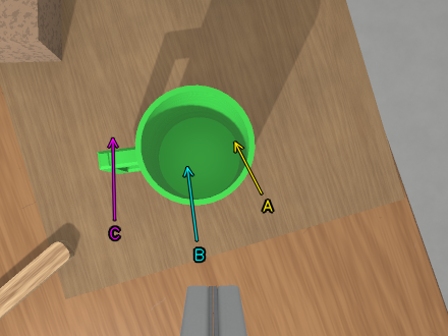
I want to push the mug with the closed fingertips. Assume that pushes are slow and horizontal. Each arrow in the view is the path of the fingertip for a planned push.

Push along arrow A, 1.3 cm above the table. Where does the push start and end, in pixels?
From [261, 193] to [235, 142]

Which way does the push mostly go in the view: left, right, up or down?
up

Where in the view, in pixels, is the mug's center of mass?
[189, 154]

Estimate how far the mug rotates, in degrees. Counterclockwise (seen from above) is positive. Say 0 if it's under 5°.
30
